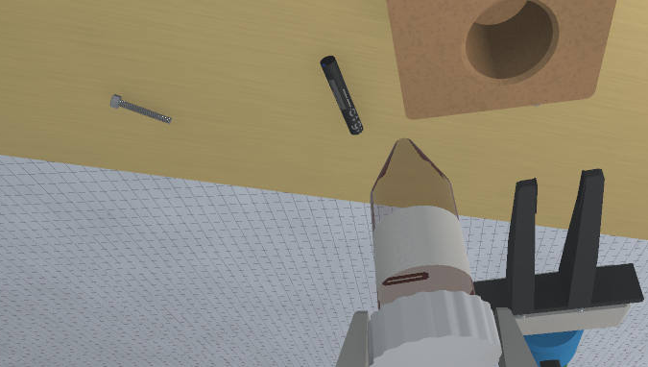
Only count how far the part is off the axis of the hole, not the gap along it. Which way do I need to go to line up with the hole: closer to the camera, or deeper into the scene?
Closer to the camera.

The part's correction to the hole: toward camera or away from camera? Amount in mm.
Toward camera, 23.7 mm.

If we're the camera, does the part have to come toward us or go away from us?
toward us

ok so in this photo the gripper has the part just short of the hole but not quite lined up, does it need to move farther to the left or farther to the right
farther to the right

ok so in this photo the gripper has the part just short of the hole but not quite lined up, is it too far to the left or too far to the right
too far to the left

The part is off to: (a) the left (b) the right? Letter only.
a

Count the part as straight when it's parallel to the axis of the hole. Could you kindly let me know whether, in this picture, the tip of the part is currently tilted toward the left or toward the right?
The tip is tilted toward the left.

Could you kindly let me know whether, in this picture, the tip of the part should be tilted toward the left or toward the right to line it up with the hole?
The tip should be tilted toward the right.
